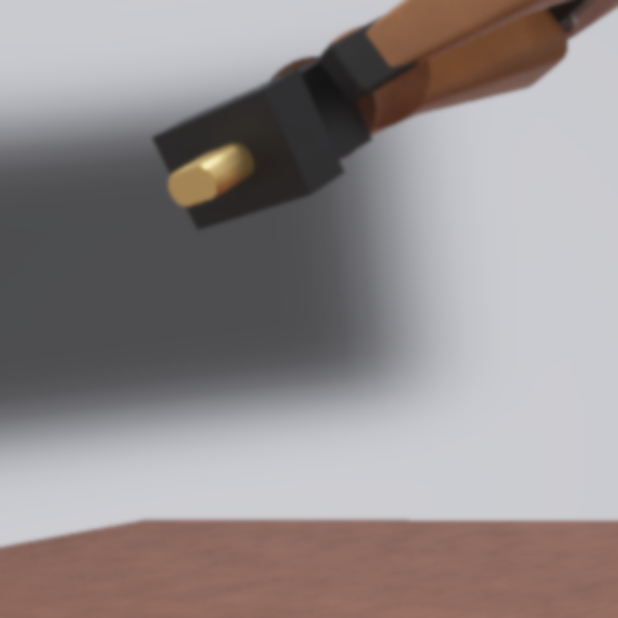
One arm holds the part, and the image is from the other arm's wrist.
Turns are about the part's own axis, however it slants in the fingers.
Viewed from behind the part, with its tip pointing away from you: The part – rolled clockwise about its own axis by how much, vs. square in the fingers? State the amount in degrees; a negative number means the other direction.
-17.9
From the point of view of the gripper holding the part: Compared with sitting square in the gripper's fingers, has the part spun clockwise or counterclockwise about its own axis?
Counterclockwise
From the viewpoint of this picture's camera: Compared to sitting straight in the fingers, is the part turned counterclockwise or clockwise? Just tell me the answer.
Clockwise
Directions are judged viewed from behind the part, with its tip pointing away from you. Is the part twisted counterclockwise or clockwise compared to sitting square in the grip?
Counterclockwise
